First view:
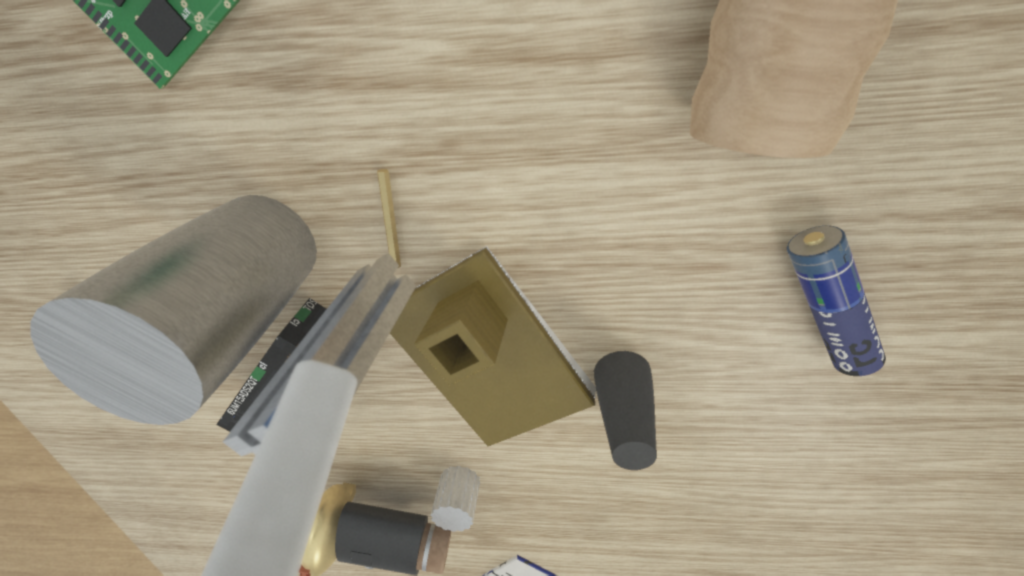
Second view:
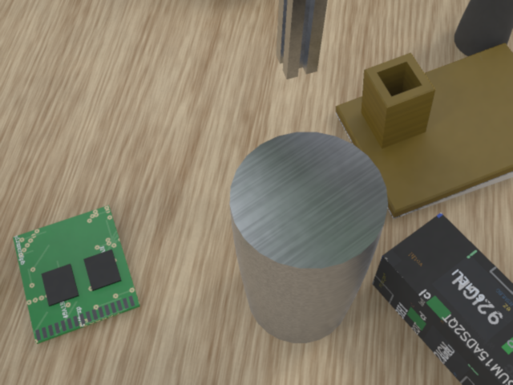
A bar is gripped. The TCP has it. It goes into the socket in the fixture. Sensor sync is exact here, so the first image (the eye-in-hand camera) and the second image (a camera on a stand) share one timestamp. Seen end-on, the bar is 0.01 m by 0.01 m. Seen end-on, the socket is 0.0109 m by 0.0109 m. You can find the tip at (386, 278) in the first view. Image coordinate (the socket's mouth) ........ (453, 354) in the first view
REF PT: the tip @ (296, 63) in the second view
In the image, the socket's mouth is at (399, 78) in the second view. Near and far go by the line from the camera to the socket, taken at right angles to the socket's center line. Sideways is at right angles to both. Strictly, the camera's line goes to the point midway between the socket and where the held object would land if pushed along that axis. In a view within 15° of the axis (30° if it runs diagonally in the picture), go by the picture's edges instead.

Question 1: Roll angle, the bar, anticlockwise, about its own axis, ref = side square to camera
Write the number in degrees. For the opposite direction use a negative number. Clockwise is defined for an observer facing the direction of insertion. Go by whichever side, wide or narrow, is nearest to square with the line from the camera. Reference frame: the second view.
24
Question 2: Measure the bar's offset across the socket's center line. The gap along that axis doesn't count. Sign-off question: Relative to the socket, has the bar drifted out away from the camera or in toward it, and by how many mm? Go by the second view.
In toward the camera, 6 mm
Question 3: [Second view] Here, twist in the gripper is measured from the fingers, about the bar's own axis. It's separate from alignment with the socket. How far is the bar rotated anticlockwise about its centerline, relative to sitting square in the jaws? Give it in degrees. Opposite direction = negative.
-28
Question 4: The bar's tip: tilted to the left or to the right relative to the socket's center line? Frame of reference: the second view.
left
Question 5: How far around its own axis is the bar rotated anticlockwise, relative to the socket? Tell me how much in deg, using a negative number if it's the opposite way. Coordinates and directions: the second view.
-2
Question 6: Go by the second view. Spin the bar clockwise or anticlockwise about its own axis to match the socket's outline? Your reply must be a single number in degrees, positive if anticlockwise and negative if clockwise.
2
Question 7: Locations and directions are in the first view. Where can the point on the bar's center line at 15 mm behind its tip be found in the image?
(360, 317)
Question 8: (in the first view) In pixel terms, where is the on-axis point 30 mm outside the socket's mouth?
(420, 431)
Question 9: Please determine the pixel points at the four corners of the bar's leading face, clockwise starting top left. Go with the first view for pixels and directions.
(357, 270), (388, 252), (416, 285), (385, 301)
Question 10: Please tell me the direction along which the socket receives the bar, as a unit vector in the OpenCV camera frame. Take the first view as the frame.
[0.15, -0.47, 0.87]
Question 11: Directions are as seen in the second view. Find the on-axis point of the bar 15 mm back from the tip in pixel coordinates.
(299, 30)
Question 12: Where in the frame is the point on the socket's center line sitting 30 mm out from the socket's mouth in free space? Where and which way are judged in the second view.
(408, 12)
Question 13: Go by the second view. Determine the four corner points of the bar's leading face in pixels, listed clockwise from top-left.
(276, 54), (306, 47), (317, 71), (286, 79)
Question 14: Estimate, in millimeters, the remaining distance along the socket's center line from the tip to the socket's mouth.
15 mm
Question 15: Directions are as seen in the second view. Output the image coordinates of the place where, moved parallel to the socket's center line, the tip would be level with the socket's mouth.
(298, 91)
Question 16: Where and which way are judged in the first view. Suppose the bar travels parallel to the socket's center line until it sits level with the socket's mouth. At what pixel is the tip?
(408, 252)
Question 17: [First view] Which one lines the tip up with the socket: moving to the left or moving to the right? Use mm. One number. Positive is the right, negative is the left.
25
